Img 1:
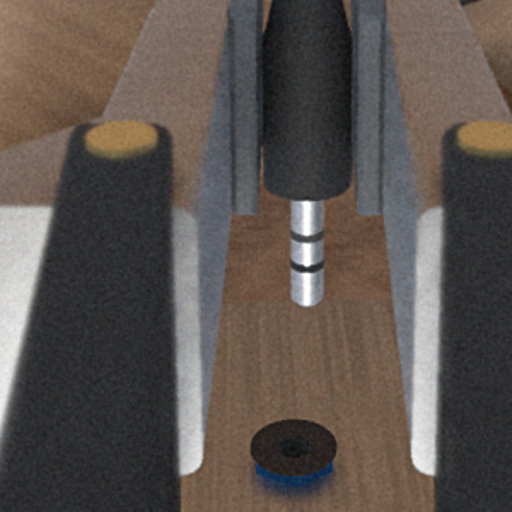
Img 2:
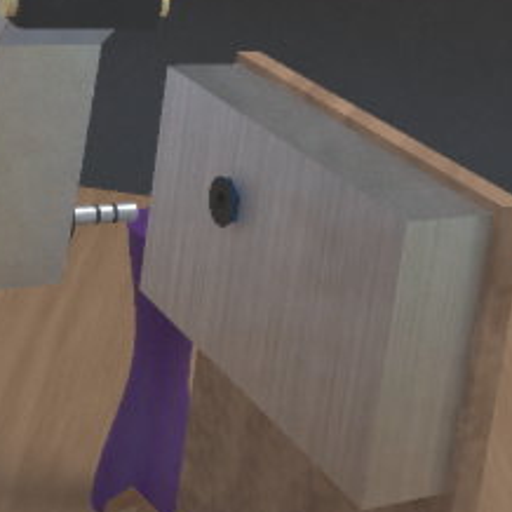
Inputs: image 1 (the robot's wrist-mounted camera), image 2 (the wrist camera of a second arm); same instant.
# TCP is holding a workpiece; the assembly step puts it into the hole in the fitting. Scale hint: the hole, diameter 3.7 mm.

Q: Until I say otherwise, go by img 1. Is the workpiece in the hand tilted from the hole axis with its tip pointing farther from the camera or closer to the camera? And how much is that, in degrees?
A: 0°
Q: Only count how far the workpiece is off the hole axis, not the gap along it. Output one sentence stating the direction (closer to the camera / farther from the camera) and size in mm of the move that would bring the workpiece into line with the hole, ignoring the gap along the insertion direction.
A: Move it 1.4 mm closer to the camera.
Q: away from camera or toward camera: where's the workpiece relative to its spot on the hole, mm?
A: away from camera, 1.4 mm
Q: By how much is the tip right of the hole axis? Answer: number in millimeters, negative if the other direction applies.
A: +1.5
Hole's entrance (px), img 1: (293, 447)
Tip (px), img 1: (307, 300)
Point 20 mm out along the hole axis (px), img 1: (293, 284)
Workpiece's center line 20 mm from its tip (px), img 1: (307, 128)
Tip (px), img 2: (135, 211)
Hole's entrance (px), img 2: (221, 201)
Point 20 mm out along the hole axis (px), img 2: (126, 208)
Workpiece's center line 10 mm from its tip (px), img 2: (85, 215)
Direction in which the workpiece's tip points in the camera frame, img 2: [0.87, 0.04, 0.50]
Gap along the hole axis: 17.2 mm
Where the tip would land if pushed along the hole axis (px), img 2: (216, 205)
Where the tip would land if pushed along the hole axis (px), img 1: (307, 438)
